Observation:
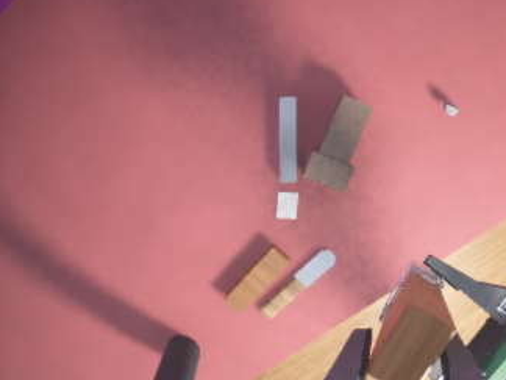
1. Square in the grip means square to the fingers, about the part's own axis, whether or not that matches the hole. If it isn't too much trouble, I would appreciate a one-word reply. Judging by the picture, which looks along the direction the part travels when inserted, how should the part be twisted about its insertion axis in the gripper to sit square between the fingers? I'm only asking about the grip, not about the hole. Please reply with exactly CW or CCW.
CCW
